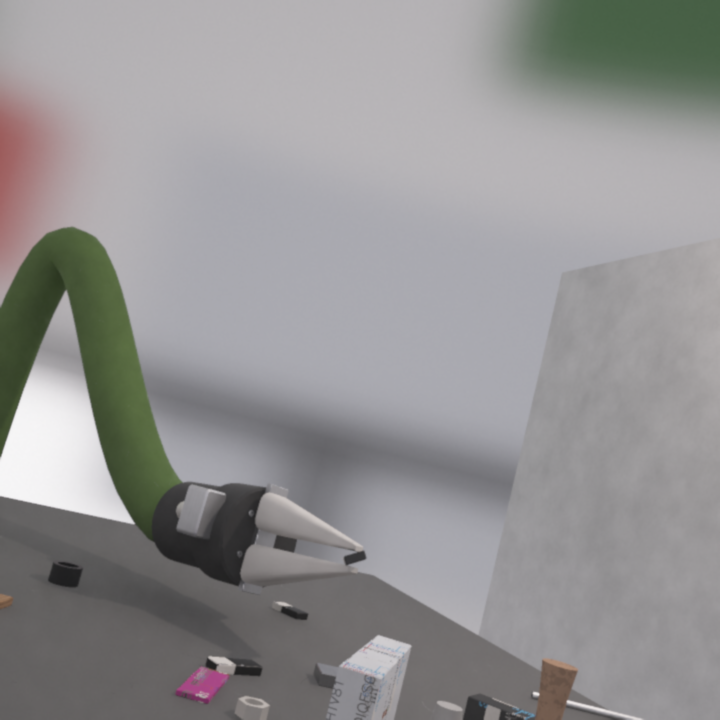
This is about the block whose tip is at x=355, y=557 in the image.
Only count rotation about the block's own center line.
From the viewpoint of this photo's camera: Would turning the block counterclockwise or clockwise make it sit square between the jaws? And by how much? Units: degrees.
Clockwise, 30°

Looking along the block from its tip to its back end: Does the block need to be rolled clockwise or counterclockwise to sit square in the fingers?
Clockwise

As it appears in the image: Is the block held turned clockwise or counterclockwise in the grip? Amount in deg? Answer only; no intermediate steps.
Counterclockwise, 30°

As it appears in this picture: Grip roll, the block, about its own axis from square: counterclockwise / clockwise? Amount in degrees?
Counterclockwise, 30°
